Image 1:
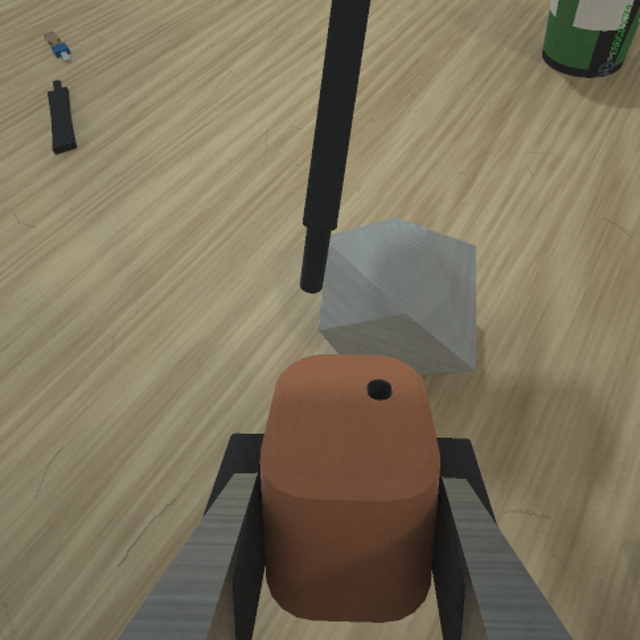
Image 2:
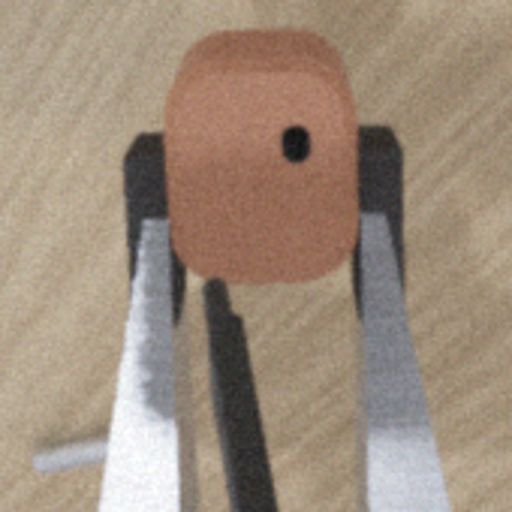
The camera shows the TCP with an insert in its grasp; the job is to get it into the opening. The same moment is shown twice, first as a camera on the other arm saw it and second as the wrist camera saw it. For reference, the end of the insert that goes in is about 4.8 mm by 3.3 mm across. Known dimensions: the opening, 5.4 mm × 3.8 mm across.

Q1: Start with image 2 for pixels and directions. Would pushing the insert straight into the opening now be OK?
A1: No. Swing the insert's rear end 9 degrees to the left and 12 degrees toward the viewer, pivoting on its leading end. Move the insert 9.8 mm to the right and 12.3 mm toward the viewer. Then slide it straight in.
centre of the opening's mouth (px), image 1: [379, 389]
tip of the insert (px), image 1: [311, 282]
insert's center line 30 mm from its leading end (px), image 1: [341, 73]
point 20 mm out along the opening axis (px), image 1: [382, 286]
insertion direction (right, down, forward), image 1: [0.00, 0.95, 0.30]
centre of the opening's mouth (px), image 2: [296, 144]
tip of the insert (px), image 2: [215, 292]
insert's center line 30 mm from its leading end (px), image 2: [245, 461]
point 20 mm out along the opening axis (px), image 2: [298, 186]
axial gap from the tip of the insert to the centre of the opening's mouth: 26.1 mm
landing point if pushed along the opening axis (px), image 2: [224, 223]
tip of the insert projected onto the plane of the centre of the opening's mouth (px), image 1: [313, 434]
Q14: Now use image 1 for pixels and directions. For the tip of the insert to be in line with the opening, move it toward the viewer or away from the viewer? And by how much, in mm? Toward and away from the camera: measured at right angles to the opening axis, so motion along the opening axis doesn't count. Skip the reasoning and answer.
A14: away, 11.5 mm
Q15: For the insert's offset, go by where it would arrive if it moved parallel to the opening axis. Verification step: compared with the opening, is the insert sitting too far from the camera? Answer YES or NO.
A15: NO
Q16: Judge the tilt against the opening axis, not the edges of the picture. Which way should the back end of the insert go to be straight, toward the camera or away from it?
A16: Away from the camera, by 13°.
